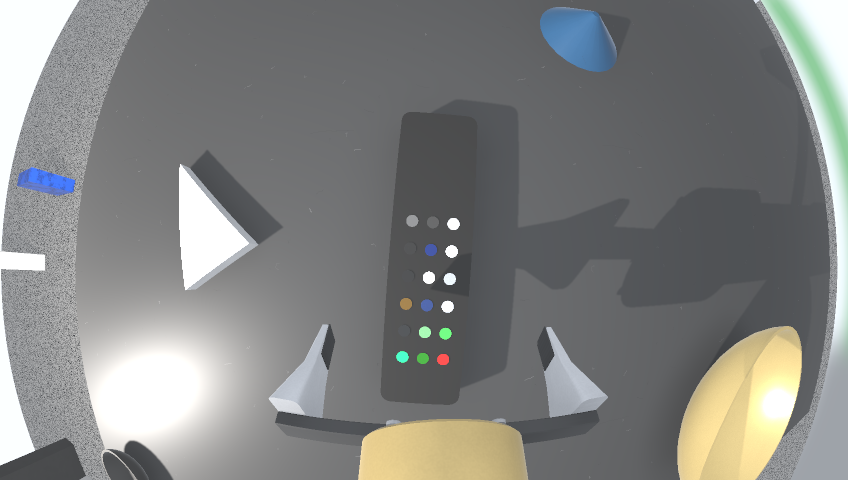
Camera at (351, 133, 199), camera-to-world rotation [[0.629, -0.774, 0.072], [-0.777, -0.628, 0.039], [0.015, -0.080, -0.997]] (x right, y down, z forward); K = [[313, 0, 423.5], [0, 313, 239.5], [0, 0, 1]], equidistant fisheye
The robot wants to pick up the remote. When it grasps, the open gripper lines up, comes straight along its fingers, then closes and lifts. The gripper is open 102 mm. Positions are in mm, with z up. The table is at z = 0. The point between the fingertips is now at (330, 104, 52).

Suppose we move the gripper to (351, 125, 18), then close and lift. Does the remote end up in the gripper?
Yes.
